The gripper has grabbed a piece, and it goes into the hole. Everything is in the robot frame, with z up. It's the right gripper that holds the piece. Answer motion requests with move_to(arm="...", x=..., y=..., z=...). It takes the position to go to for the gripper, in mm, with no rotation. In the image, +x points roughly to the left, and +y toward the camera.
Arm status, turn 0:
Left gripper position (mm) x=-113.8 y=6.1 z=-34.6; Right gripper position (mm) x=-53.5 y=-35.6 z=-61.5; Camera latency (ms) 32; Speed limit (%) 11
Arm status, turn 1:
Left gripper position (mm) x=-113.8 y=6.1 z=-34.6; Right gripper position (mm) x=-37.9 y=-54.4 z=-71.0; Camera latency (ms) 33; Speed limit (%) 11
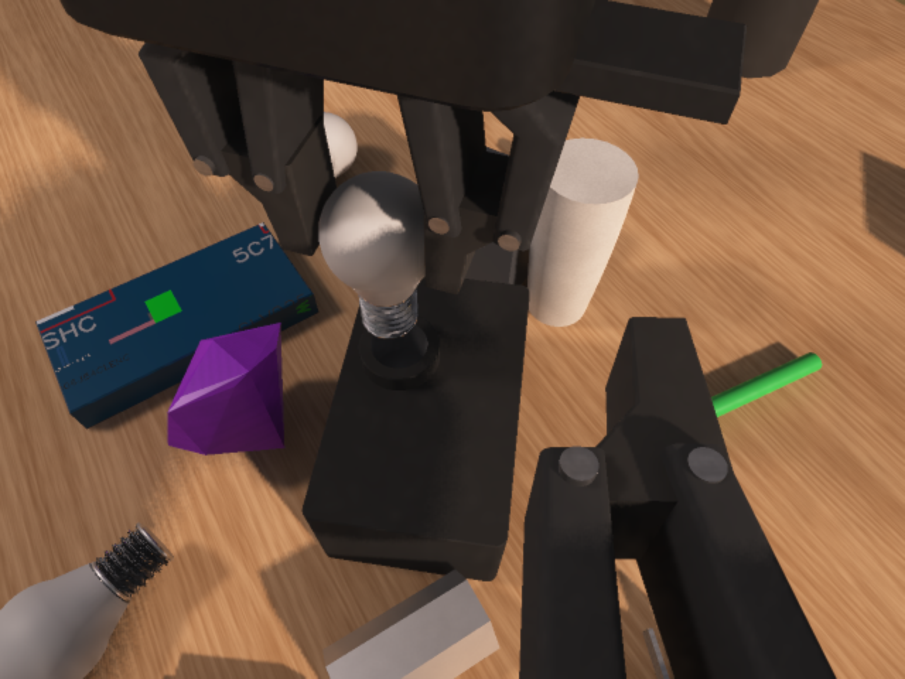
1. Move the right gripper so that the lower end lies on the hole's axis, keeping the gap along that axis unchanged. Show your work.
Now at x=-37.9 y=-54.4 z=-71.0
Move by x=-1.8 y=0.5 z=0.0
x: -37.9 - 1.8 = -39.7
y: -54.4 + 0.5 = -53.9
z: -71.0 + 0.0 = -71.0
Answer: move_to(arm="right", x=-39.7, y=-53.9, z=-71.0)
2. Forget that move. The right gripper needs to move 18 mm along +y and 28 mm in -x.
move_to(arm="right", x=-65.9, y=-36.4, z=-71.0)
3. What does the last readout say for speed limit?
11%
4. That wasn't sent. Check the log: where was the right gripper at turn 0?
x=-53.5 y=-35.6 z=-61.5
